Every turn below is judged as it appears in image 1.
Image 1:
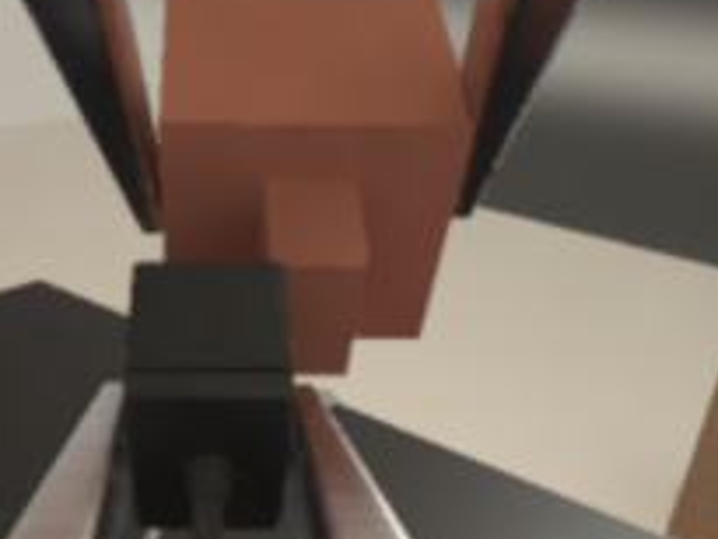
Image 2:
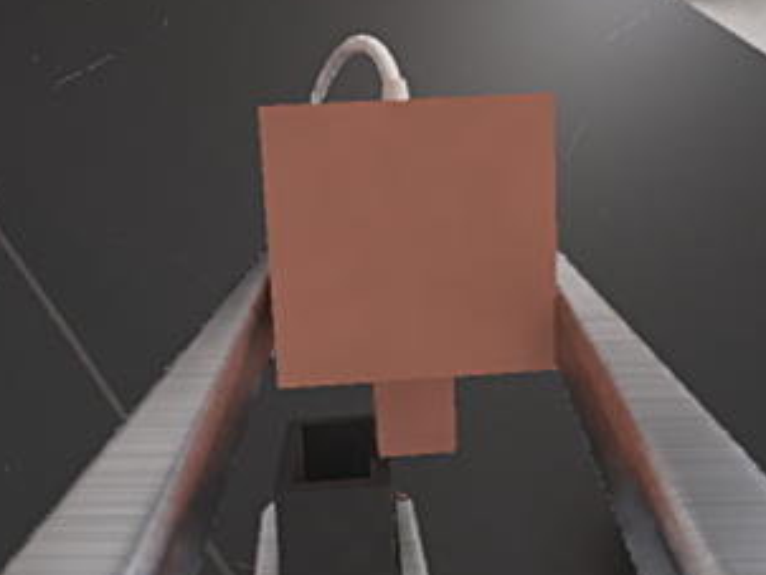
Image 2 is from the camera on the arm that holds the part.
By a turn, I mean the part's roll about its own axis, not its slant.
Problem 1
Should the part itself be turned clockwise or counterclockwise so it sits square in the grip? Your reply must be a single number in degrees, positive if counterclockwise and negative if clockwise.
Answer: 5.2

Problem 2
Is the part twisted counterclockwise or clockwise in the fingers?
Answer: clockwise
